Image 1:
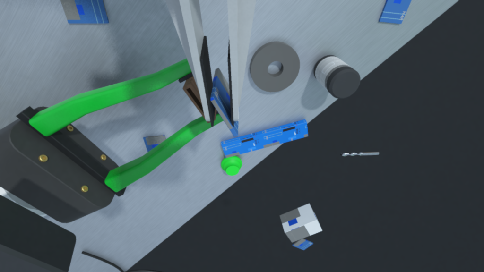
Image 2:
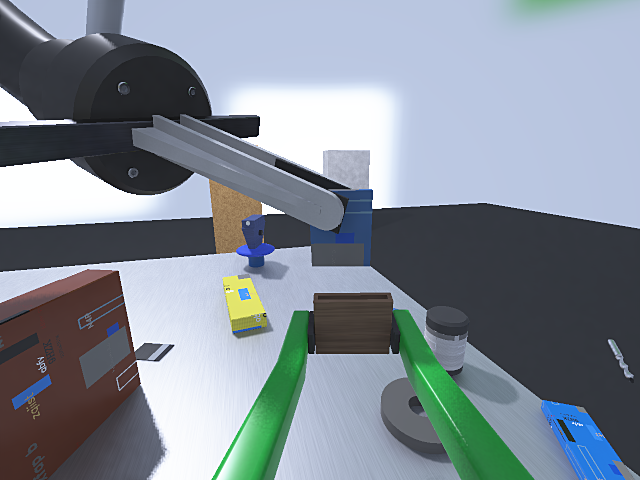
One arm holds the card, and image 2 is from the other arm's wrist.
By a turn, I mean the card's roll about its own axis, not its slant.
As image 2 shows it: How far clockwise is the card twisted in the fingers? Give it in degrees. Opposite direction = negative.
-26
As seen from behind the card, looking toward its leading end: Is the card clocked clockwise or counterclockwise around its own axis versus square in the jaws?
counterclockwise
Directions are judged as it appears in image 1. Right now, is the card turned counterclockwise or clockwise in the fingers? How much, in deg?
26° counterclockwise
